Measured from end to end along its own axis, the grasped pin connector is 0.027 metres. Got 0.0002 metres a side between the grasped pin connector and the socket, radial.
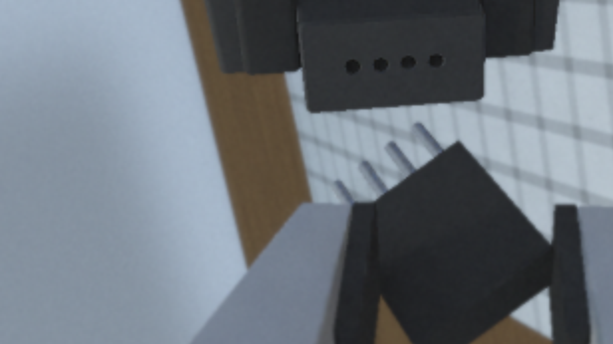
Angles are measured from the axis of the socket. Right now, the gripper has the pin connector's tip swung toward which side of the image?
Left
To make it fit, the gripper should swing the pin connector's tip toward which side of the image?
Right
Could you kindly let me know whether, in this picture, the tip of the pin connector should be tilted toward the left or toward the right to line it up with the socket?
The tip should be tilted toward the right.
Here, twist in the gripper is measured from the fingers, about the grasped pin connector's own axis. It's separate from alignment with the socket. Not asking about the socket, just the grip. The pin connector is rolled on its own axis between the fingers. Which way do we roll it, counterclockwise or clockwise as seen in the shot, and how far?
Clockwise, 26°
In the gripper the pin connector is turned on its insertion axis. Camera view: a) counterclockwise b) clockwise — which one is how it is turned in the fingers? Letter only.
a
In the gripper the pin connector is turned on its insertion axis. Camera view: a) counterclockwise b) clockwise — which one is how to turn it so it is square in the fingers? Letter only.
b
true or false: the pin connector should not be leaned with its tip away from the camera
false
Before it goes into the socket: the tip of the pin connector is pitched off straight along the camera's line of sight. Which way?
Toward the lens
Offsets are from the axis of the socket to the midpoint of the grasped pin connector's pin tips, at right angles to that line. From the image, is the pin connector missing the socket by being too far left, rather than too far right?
Yes
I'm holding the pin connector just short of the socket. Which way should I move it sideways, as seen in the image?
Right.
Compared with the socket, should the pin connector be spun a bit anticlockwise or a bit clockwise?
clockwise
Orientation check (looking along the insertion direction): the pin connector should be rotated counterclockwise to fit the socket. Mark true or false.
False
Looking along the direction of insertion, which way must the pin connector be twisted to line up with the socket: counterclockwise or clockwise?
clockwise
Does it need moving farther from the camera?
Yes.
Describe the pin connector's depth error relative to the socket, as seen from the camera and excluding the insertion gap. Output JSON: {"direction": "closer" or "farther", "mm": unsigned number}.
{"direction": "closer", "mm": 3}
